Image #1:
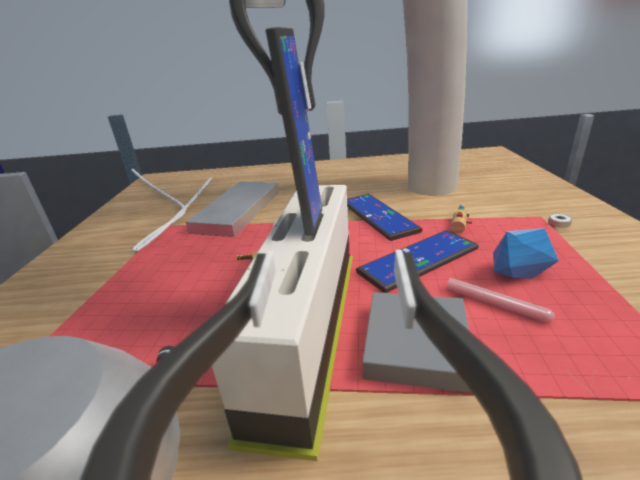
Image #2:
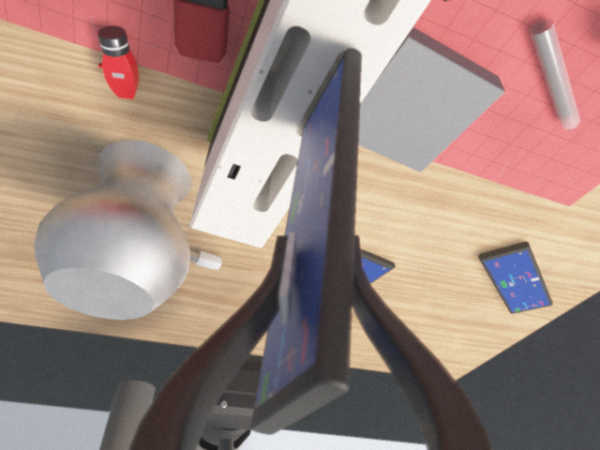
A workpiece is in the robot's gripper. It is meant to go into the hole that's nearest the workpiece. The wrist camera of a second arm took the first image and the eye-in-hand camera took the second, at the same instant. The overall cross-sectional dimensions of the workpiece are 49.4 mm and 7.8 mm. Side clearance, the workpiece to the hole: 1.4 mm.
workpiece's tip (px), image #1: (314, 221)
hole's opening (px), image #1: (313, 226)
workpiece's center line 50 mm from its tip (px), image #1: (303, 162)
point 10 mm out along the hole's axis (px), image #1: (312, 215)
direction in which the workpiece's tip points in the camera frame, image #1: [0.15, 0.87, 0.46]
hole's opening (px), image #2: (325, 98)
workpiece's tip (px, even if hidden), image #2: (330, 94)
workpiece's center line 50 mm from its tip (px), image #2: (321, 169)
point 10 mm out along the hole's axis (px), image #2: (325, 111)
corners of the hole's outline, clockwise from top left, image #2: (342, 46), (364, 56), (311, 141), (292, 133)
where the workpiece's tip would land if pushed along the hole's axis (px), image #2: (330, 92)
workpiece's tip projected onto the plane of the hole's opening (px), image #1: (314, 224)

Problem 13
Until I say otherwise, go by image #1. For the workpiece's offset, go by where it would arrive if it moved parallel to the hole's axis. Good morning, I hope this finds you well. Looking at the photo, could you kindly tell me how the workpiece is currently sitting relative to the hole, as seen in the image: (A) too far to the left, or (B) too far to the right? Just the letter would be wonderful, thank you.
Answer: B

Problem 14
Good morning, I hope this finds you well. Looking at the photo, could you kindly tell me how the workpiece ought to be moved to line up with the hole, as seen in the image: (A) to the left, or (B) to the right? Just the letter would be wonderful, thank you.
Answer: A

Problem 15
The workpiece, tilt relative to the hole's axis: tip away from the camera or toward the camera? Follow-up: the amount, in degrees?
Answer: toward, 1°

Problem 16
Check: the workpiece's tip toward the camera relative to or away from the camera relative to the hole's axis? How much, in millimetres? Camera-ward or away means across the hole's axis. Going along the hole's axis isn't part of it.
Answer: away, 3.9 mm

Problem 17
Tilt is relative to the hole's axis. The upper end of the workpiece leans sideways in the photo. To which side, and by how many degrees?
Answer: Left, 4°

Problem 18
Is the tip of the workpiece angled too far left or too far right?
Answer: Too far right

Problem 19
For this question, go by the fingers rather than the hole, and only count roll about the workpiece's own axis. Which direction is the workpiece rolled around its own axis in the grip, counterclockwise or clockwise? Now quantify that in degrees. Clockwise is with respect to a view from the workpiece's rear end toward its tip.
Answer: clockwise, 27°
